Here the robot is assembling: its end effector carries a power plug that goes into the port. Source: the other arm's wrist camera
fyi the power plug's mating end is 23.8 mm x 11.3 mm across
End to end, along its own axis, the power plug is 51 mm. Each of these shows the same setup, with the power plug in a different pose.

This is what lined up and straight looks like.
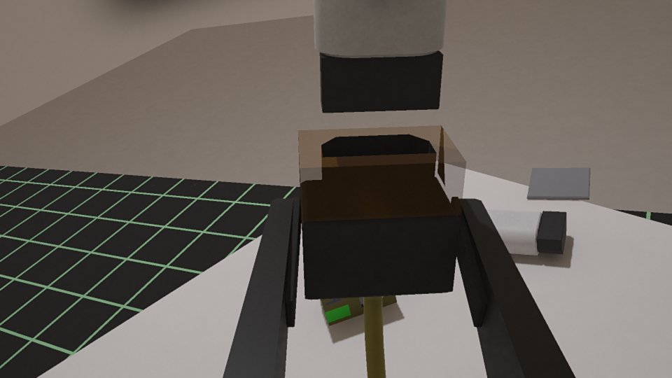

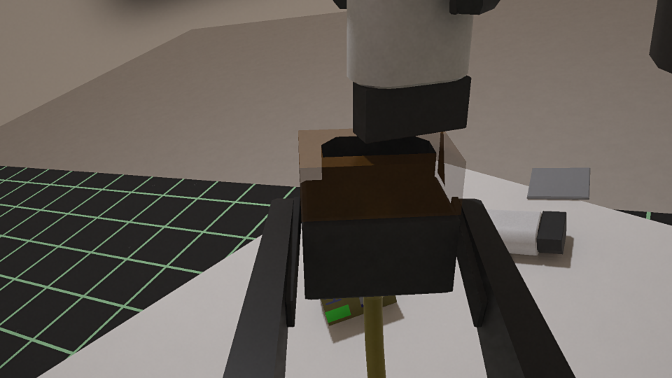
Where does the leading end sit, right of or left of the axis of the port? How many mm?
6.1 mm right
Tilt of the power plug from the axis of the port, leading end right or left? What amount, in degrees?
0 deg
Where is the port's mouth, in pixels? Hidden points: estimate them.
(376, 144)

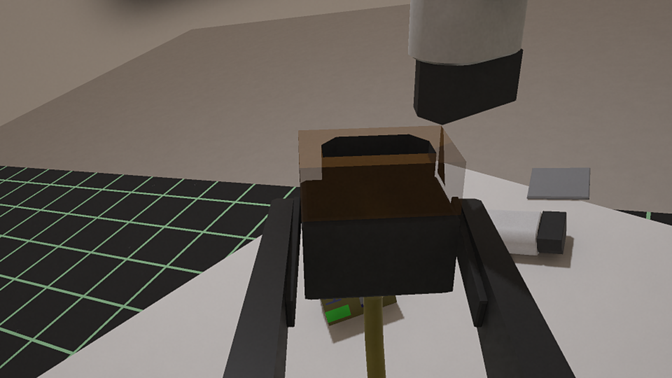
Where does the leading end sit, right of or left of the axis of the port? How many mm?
17.4 mm right
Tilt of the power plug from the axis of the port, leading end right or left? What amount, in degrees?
0 deg
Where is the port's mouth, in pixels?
(376, 144)

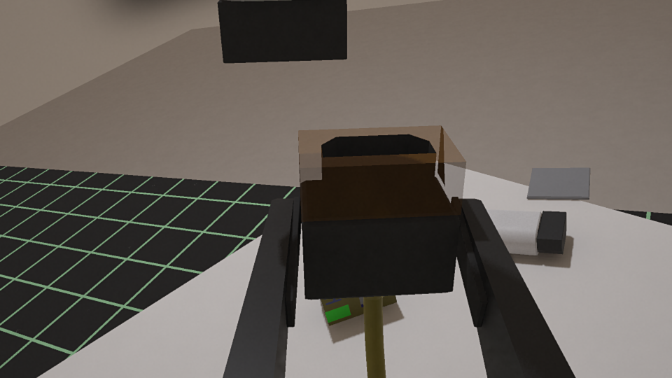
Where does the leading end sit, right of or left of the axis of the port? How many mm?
18.8 mm left
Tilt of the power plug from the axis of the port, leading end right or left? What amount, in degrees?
0 deg
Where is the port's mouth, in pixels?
(376, 144)

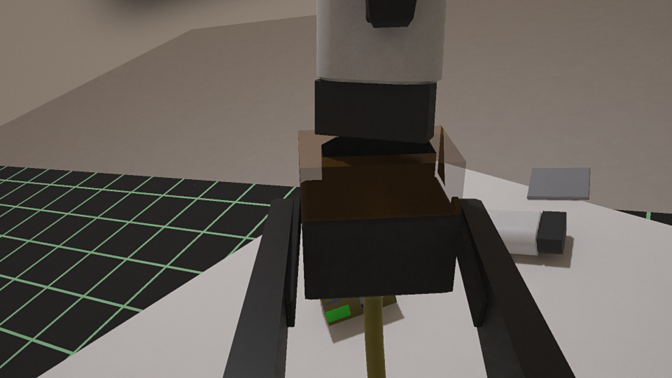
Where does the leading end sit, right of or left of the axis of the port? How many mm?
0.1 mm right
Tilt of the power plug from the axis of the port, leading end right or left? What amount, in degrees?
0 deg
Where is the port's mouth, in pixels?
(376, 144)

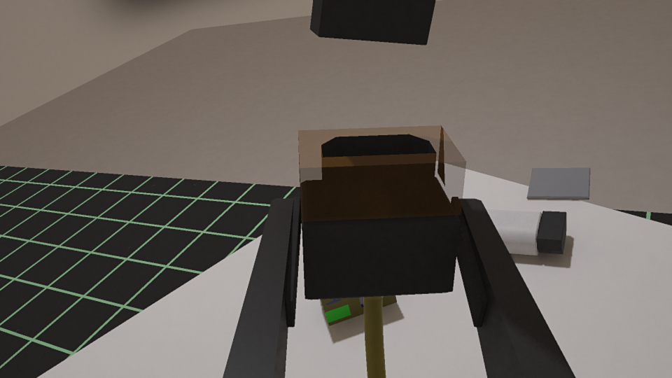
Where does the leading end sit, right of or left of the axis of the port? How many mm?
2.9 mm left
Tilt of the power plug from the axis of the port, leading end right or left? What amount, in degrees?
8 deg left
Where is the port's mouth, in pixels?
(376, 144)
